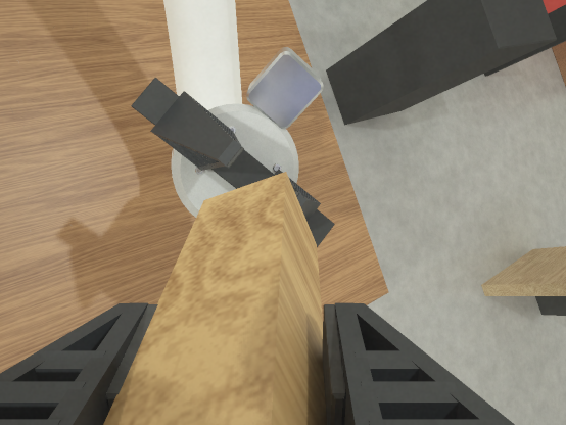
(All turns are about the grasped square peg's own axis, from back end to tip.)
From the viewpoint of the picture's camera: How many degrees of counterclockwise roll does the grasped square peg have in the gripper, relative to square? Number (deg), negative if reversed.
21
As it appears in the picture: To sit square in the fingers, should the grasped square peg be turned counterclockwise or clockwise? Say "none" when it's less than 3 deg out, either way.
Clockwise
